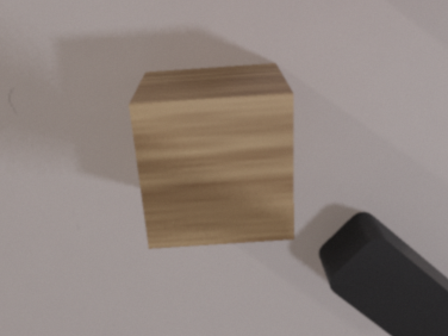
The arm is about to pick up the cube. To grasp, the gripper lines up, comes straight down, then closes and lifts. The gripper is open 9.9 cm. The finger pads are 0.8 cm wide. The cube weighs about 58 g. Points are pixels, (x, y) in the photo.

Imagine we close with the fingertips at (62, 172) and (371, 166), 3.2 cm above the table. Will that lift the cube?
Yes.
